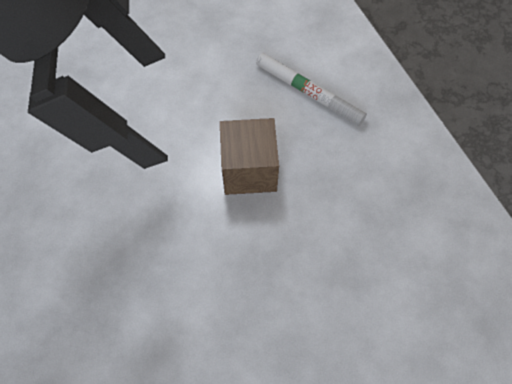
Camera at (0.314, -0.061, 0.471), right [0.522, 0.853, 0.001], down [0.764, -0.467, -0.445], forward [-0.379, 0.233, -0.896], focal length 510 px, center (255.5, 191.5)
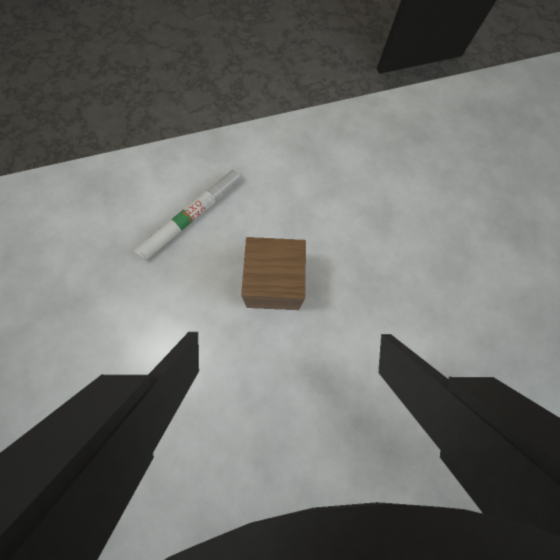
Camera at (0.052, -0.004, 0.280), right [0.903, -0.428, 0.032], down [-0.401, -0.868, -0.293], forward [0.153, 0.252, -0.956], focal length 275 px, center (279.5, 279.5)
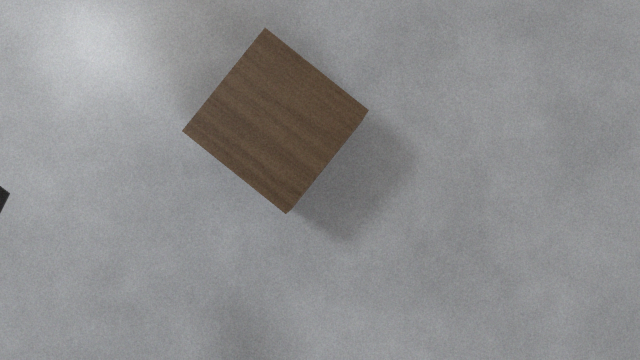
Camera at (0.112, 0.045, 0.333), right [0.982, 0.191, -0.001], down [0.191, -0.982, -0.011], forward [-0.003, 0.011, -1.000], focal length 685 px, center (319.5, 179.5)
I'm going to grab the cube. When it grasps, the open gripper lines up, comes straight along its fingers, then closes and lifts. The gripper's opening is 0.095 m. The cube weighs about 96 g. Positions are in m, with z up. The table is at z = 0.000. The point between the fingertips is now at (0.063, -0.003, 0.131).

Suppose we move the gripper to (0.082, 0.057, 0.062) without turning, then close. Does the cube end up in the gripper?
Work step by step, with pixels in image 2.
Open fingertips: (215, 277) and (329, 279)
Their height above the table: 0.062 m
Way in: clear.
Between the pads: nothing. They close 0.003 m short of it.
Answer: No
